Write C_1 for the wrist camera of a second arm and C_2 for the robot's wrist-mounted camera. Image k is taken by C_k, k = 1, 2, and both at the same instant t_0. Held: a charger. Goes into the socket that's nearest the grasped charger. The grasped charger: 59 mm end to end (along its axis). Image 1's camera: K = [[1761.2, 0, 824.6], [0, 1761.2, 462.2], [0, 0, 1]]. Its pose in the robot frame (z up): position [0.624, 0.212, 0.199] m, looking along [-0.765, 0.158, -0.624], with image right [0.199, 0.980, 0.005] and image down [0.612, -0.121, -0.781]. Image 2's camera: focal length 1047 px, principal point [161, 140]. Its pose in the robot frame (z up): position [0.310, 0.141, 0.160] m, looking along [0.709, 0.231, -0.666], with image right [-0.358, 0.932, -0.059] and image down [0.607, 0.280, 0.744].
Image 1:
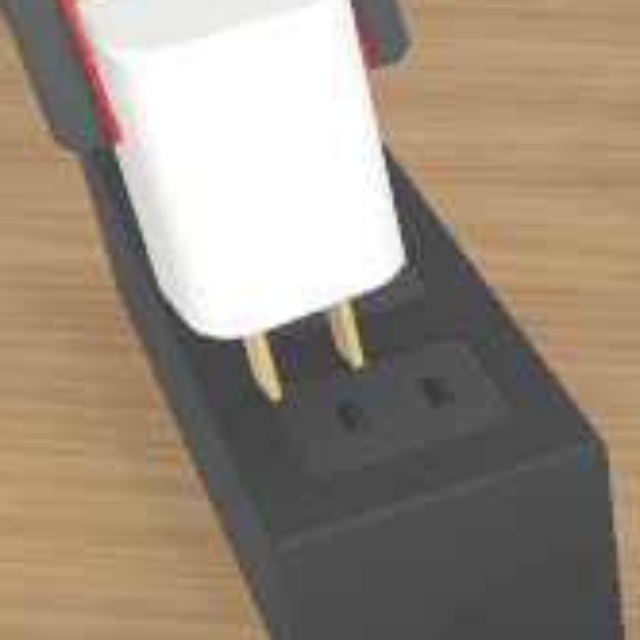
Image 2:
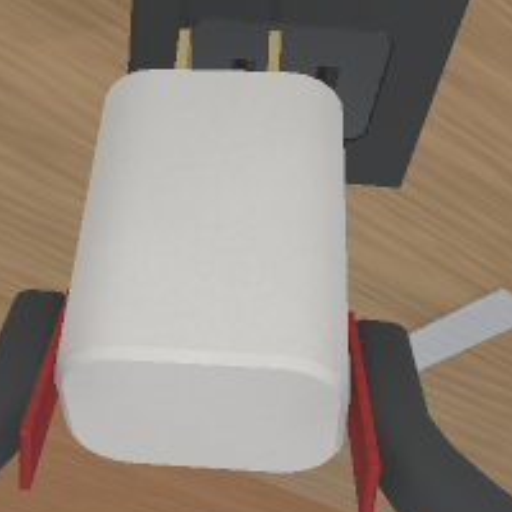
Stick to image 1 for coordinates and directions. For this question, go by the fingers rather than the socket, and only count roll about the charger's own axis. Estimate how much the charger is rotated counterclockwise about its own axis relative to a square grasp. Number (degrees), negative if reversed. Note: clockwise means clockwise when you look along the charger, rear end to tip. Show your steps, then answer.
Across its tip, its midline runs from [264, 392] to [355, 356]
Square in the fingers, that would run from [263, 390] to [357, 357]
So it's rolled about 4° counterclockwise
Final answer: 4

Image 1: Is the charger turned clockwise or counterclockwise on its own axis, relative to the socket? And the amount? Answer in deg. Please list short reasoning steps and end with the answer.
Across its tip, its midline runs from [264, 392] to [355, 356]
Matched to the socket, that would run from [262, 389] to [357, 359]
So it's rolled about 7° counterclockwise
Final answer: counterclockwise, 7°

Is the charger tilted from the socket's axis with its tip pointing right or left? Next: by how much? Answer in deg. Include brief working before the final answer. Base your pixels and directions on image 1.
Tip at [310, 374]
50 mm back along its center line: [225, 59]
If it were straight, that would be at [241, 55]
The difference has a component of 15.5 px left
At about 8.18 px/mm, that's 15.5 / 8.18 = 1.9 mm
Its rear end leans asin(1.9 / 50) = 2° that way, so its tip points right
Final answer: right, 2°

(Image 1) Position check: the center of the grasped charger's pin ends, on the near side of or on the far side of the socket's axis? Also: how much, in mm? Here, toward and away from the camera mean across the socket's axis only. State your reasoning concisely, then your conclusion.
Image 1: tip at [310, 374], socket at [391, 401]
Image 2: tip at [230, 44], socket at [282, 82]
Let g be the gap along the axis, d the offset away from image 1's camera, and s the offset to the right in image 1
s ≈ -10.4 mm
In image 1 it looks 5.9 mm out along the axis: 0.81 g + 0.58 d + 0.01 s = 5.9
In image 2 it looks -5.7 mm out along the axis: 0.71 g - 0.66 d + 0.24 s = -5.7
Solving: g = 2.2 mm, d = 7.2 mm
Final answer: far side, 7.2 mm

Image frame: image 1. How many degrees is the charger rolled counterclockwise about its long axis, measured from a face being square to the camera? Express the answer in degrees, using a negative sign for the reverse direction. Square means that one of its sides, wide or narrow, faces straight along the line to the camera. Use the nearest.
15

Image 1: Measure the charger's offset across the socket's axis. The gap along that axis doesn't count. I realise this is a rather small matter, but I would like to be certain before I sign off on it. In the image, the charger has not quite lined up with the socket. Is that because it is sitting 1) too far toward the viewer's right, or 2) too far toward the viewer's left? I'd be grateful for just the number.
2
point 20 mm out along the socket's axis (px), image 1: [370, 285]
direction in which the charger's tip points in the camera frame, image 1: [0.03, 0.77, 0.64]
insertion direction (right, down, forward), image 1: [0.00, 0.78, 0.62]
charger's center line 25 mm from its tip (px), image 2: [219, 177]
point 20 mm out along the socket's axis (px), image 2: [284, 184]
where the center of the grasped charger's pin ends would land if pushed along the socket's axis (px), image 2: [230, 33]
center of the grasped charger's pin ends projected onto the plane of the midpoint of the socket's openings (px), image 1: [313, 387]
